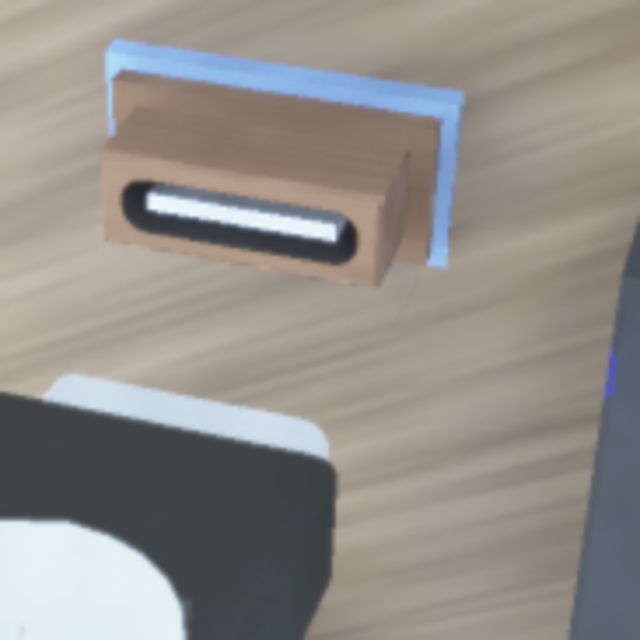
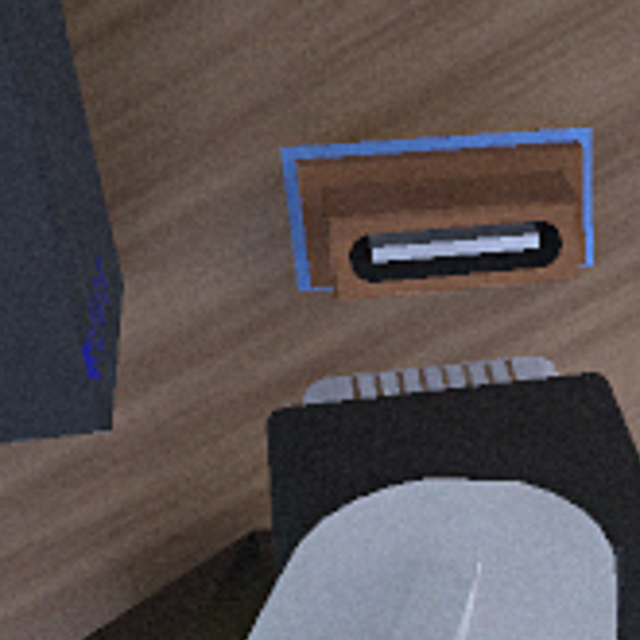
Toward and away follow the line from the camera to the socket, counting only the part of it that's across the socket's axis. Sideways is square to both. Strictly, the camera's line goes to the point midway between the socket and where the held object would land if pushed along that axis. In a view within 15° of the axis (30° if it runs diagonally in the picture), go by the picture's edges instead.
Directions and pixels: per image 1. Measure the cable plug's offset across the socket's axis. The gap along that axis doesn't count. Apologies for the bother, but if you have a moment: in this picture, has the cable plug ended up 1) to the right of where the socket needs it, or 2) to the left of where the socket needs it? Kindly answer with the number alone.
1
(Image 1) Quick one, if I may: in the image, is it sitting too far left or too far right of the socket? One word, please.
right
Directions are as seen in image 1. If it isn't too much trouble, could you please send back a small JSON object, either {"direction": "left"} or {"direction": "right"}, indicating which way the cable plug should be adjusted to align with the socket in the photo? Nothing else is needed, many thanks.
{"direction": "left"}
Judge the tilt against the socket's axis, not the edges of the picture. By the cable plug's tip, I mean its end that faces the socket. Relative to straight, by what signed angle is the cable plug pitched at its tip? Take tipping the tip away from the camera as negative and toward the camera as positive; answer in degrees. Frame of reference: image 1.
-3°
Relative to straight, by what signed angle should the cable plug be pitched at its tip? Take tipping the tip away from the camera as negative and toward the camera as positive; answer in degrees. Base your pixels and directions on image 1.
+3°
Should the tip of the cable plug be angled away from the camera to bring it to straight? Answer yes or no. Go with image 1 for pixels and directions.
no
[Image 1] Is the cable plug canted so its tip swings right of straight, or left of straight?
Right
